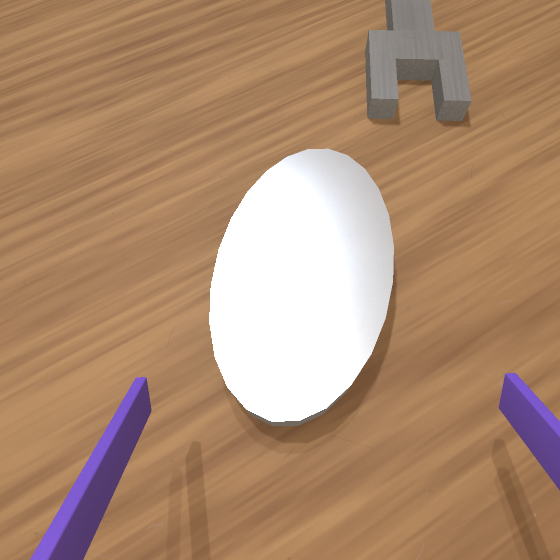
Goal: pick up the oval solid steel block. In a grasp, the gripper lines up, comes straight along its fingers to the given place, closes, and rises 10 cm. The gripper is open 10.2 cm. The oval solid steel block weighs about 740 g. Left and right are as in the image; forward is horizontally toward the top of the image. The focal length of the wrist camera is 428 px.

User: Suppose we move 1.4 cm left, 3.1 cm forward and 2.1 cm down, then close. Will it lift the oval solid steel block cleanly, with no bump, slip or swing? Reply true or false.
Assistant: false

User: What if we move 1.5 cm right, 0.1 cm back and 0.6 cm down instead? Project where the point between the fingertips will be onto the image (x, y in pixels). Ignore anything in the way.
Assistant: [373, 398]
